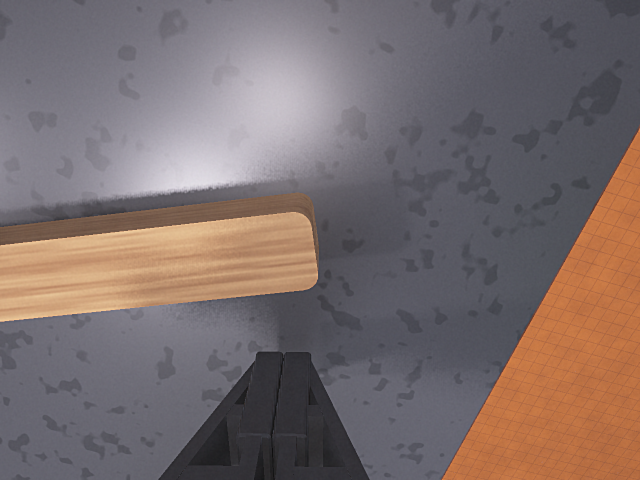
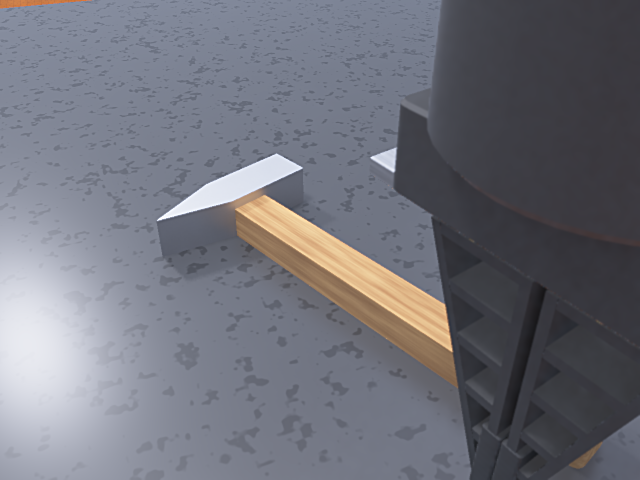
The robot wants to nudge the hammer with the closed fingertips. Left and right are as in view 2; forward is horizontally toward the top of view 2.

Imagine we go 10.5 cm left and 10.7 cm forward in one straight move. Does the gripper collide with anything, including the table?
No.
